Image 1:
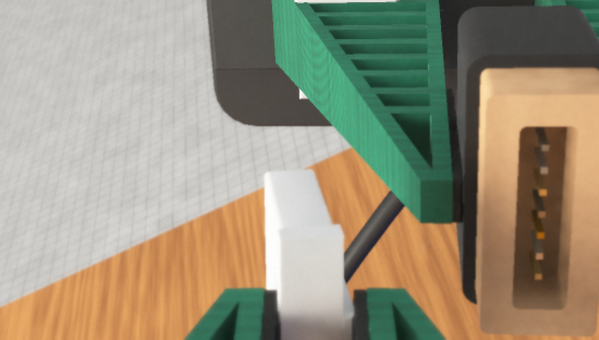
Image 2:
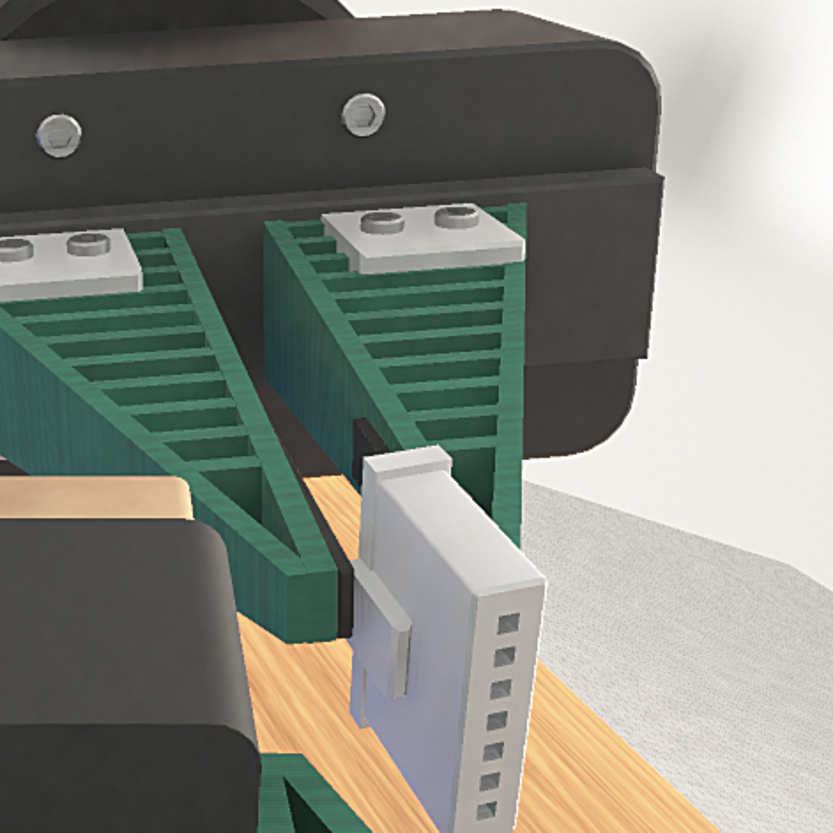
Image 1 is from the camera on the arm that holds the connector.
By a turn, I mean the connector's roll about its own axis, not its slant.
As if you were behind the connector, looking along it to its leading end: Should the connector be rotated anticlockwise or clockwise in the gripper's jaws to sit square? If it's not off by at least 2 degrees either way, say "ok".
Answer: ok

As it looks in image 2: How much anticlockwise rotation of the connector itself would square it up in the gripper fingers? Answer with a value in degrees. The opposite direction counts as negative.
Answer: 0

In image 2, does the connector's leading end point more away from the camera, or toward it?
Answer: Toward
